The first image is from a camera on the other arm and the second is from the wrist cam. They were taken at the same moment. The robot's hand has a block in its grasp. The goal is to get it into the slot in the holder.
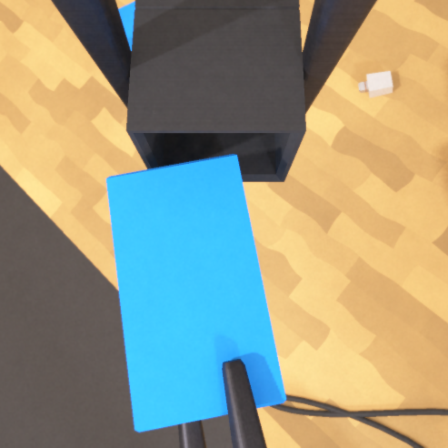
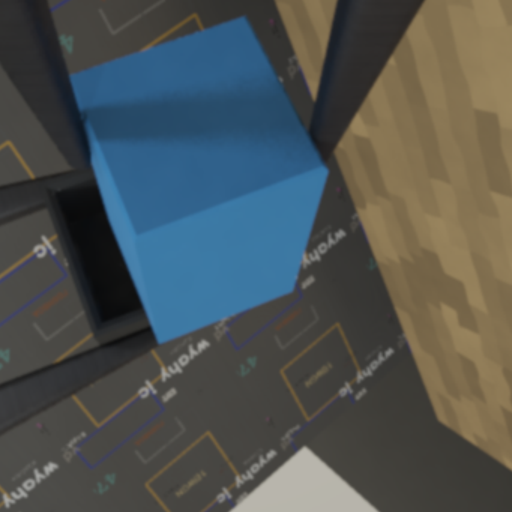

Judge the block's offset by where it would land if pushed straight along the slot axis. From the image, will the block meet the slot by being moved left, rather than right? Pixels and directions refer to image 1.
No
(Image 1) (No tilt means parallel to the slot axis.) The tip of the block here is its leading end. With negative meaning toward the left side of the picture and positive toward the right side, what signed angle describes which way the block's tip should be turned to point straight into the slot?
+11°
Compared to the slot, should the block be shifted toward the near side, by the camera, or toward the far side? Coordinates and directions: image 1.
Toward the near side, 14 mm.
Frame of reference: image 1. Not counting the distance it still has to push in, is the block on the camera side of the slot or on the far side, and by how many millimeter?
On the far side, 14 mm.
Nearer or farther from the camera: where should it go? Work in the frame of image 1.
nearer
